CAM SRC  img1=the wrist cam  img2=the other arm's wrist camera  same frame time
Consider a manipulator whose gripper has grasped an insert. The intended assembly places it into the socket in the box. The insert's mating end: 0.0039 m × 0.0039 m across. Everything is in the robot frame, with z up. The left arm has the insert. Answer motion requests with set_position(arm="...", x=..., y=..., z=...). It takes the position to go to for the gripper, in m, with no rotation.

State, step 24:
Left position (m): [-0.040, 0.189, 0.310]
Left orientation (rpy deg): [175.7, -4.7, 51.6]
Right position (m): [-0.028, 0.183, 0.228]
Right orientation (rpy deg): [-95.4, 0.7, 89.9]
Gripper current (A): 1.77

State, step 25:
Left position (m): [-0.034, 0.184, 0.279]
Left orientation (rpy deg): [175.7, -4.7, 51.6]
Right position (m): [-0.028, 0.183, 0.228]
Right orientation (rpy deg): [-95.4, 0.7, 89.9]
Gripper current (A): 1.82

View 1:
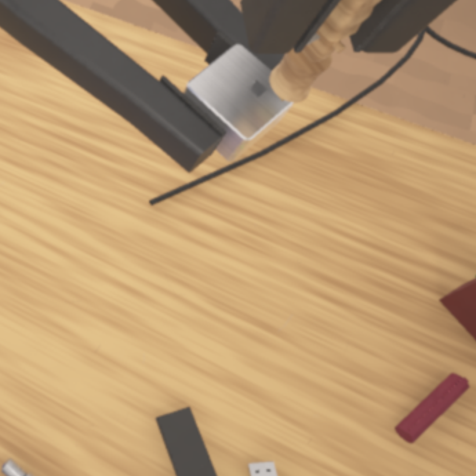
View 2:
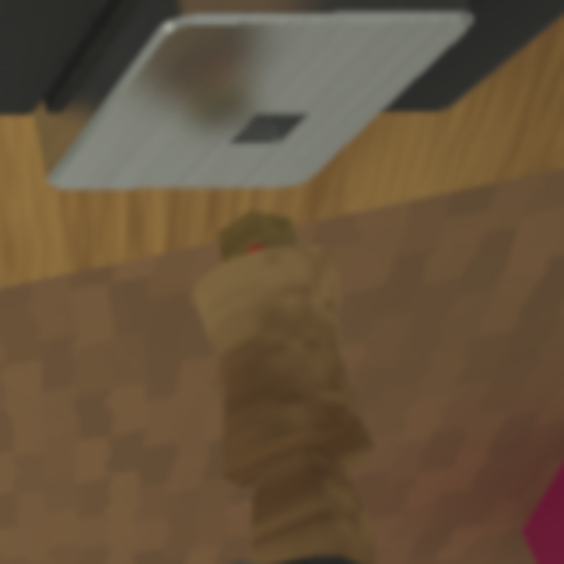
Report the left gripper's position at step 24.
[-0.040, 0.189, 0.310]
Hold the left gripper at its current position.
set_position(arm="left", x=-0.034, y=0.184, z=0.279)
